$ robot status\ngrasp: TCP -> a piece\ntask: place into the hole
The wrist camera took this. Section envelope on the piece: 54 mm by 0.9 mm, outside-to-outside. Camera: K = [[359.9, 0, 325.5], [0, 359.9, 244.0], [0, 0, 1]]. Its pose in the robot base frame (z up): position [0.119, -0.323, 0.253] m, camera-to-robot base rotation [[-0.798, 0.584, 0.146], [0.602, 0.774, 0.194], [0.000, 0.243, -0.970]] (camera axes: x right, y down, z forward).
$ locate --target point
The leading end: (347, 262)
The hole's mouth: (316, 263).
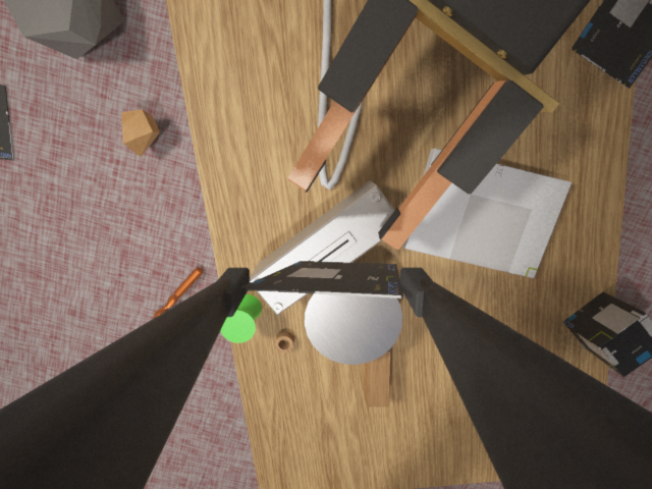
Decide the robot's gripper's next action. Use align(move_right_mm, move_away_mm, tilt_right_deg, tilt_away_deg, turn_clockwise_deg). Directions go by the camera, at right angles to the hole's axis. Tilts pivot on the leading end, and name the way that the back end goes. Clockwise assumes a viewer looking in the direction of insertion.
align(-19.2, 13.7, 9, 11, -37)
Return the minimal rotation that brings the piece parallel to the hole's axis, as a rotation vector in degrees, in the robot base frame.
[-14, -2, 0]
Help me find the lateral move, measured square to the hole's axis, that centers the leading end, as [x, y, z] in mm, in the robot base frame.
[23.5, 0.3, 0.0]
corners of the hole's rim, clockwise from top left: (284, 284), (347, 239), (348, 241), (286, 286)
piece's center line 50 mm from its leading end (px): (334, 276)
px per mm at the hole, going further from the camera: 1.4
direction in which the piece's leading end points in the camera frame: [0.17, -0.06, 0.98]
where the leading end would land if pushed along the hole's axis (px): (343, 243)
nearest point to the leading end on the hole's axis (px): (314, 287)
